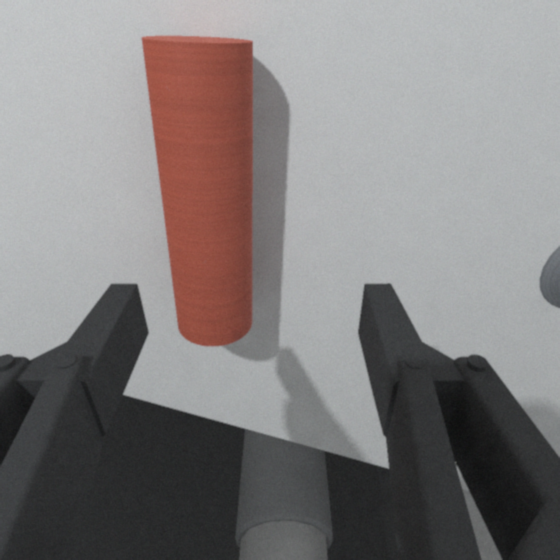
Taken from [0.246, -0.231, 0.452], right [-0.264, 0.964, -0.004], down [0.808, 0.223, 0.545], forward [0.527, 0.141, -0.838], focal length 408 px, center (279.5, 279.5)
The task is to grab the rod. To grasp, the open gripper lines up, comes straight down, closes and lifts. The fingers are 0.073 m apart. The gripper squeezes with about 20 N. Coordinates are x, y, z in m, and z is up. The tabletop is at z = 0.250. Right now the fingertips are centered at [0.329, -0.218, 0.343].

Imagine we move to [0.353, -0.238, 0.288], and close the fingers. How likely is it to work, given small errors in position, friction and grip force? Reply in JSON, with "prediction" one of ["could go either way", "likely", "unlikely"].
{"prediction": "unlikely"}

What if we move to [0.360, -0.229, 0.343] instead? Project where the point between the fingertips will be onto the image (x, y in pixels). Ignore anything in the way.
[204, 367]

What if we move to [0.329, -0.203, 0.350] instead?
[296, 333]

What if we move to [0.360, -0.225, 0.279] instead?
[233, 278]

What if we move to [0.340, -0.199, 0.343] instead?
[296, 346]
